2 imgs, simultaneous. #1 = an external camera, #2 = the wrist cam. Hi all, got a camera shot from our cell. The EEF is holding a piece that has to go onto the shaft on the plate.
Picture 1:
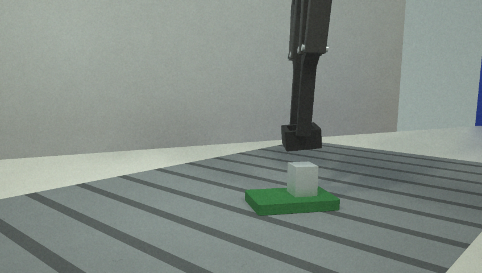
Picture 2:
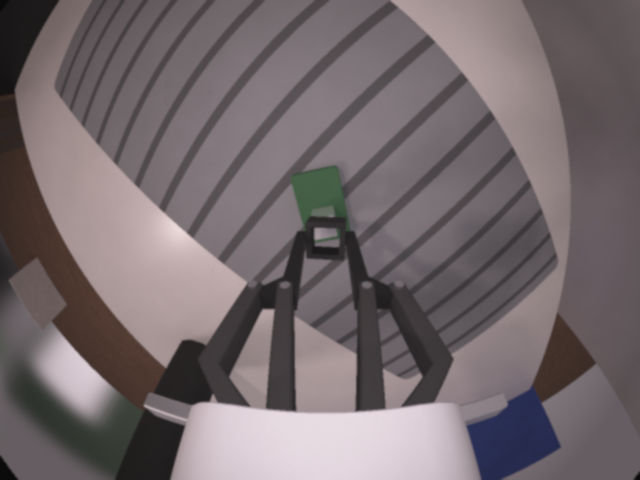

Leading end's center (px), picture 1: (301,145)
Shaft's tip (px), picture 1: (302,164)
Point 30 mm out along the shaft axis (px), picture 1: (304,124)
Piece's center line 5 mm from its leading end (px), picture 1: (300,139)
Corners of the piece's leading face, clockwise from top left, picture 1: (281,143), (315,140), (322,148), (286,151)
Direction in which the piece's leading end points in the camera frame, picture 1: [0.09, 0.97, 0.23]
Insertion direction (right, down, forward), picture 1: [-0.01, 0.99, 0.15]
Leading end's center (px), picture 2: (327,234)
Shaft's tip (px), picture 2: (323,227)
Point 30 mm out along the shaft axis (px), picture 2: (321,246)
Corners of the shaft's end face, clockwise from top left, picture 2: (309,219), (332,215), (337,236), (315,239)
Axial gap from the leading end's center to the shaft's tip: 13.4 mm
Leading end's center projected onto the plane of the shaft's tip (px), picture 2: (328,226)
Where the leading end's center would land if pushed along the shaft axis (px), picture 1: (300,163)
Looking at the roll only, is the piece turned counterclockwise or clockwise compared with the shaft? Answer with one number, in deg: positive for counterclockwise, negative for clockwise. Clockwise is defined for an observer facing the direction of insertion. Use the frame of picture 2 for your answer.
-12.4
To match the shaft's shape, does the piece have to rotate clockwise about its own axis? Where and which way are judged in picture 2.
No
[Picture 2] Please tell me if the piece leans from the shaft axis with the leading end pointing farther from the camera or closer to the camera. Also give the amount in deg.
Farther, 5.5°
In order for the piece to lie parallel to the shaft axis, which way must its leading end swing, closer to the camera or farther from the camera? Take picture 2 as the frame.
Closer
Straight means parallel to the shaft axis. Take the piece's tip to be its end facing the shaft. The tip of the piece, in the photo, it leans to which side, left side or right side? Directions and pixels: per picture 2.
right
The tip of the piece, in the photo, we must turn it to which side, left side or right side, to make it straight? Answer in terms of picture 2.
left
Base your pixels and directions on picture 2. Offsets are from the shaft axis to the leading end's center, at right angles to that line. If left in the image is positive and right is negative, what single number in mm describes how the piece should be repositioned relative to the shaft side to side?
+3.2 mm
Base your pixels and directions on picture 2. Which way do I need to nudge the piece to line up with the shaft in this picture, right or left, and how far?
Left, 3.2 mm
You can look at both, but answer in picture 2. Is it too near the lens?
Yes
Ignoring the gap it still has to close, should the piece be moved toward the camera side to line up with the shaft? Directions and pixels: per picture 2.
No
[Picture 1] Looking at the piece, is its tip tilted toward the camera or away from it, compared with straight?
away
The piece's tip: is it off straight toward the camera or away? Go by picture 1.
Away, by 5.5°.
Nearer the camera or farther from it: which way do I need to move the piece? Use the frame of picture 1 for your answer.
Nearer the camera.
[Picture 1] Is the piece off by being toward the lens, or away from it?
Away from the lens, 3.1 mm.
